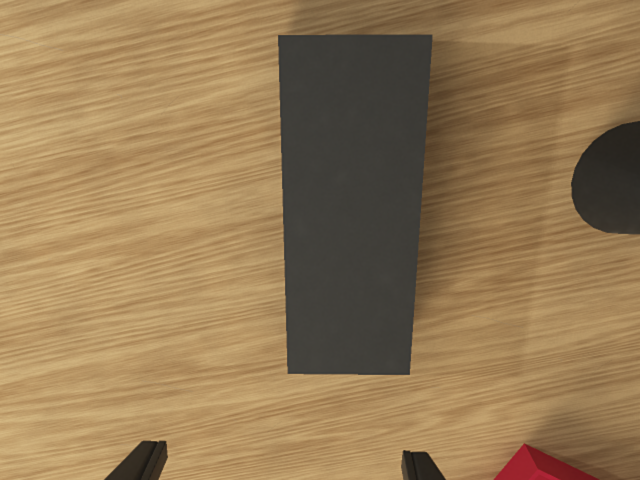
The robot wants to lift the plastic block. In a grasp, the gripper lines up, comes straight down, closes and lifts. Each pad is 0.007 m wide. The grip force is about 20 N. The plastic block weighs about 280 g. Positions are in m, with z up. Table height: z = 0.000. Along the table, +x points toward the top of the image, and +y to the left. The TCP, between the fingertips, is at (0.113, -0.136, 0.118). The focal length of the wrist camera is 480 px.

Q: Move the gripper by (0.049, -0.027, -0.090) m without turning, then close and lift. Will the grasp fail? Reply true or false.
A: false

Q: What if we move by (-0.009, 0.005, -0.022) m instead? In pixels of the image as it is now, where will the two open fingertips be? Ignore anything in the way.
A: (176, 423) and (378, 431)

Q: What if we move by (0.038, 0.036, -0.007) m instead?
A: (46, 330) and (287, 339)

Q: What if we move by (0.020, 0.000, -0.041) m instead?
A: (196, 328) and (389, 335)

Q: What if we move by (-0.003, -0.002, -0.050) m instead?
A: (212, 367) and (390, 373)

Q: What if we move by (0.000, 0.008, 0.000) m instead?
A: (142, 448) and (376, 457)

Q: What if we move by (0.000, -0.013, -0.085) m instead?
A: (251, 320) and (404, 326)
